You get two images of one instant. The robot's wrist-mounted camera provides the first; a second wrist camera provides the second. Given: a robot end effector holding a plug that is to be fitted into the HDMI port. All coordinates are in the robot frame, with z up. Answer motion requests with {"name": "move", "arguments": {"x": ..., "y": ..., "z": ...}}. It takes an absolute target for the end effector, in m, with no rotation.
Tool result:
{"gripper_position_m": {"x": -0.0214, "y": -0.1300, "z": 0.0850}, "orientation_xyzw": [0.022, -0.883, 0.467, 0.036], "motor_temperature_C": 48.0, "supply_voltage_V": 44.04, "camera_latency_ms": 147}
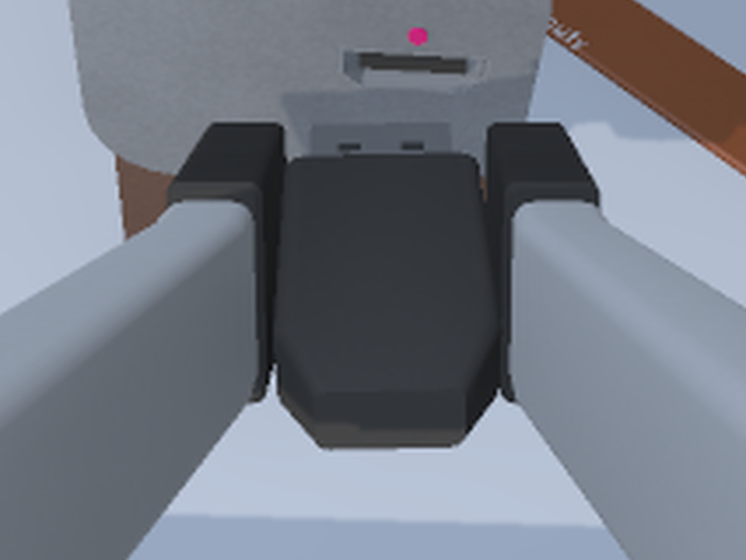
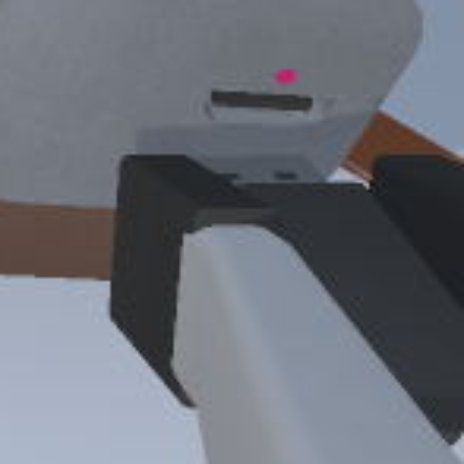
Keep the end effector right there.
{"name": "move", "arguments": {"x": -0.0214, "y": -0.1300, "z": 0.0850}}
